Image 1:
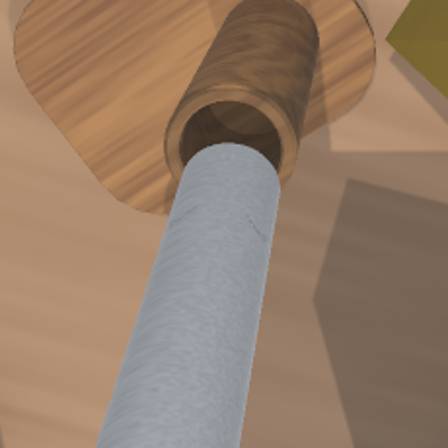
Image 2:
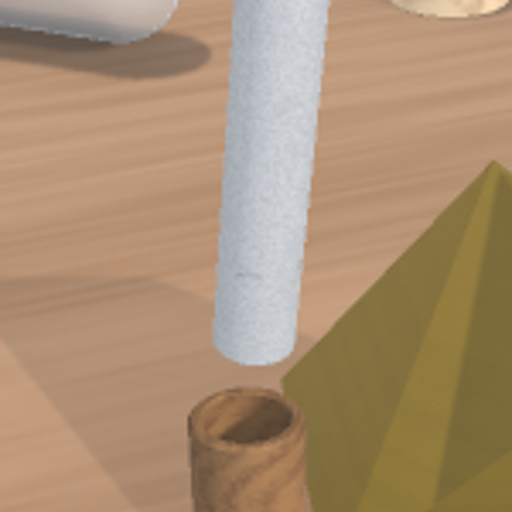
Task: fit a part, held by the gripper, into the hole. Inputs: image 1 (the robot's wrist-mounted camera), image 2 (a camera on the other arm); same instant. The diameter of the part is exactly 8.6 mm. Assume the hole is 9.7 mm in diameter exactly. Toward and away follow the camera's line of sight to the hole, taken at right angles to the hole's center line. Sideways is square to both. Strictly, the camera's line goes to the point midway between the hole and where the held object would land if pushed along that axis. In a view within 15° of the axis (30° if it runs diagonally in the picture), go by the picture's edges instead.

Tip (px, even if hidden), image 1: (231, 184)
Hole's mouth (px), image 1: (229, 150)
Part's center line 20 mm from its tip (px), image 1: (199, 319)
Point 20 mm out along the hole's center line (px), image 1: (198, 235)
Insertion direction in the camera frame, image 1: [0.01, -0.29, 0.96]
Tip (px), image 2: (253, 344)
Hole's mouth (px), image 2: (246, 416)
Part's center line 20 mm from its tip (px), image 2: (266, 181)
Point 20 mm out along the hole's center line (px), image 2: (241, 252)
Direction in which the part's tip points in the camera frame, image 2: [-0.09, 0.74, 0.66]
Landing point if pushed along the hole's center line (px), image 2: (255, 413)
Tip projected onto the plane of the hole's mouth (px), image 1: (242, 150)
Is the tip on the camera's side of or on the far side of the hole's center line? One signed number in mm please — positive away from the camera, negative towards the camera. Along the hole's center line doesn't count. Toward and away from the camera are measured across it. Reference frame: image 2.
+0.7
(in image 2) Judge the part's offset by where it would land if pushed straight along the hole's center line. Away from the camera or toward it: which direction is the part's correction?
Toward the camera.
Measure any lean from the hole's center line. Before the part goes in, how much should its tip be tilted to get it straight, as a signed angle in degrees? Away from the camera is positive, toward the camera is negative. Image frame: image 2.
-6°
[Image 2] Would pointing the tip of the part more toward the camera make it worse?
No
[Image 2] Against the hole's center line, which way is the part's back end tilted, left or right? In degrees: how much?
5° right
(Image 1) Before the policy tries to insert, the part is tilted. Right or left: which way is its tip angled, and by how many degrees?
Left, 3 degrees
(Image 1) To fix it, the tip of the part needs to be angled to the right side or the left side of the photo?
It needs to be angled to the right side.
